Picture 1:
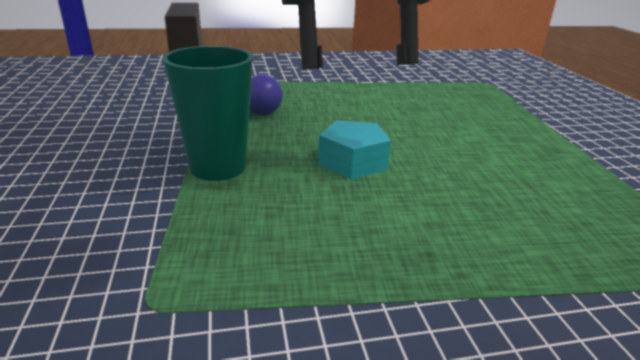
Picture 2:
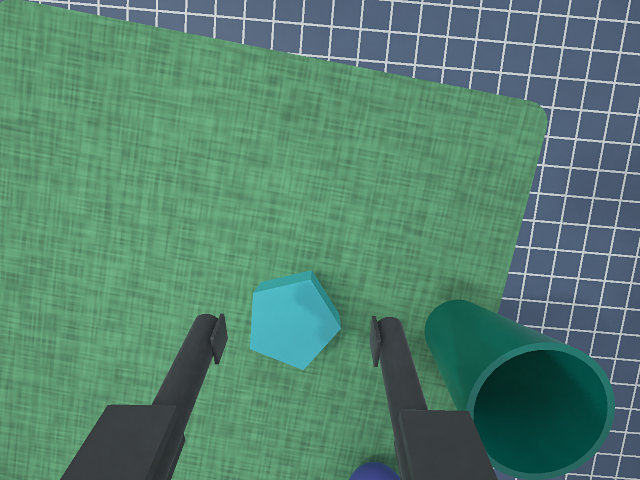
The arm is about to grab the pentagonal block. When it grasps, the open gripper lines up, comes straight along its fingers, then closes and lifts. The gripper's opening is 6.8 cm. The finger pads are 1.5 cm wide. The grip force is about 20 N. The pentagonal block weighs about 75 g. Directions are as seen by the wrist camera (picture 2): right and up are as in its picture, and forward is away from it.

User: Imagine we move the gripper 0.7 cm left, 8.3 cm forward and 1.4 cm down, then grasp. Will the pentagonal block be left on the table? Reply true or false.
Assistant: false

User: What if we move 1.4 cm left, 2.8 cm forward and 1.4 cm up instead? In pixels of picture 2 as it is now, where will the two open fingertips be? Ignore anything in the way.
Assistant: (214, 287) and (336, 289)

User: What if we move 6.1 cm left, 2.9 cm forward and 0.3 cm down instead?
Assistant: (131, 318) and (253, 320)

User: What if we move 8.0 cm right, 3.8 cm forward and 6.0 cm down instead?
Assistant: (380, 411) and (496, 413)

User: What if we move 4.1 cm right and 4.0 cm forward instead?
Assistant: (315, 308) and (430, 310)
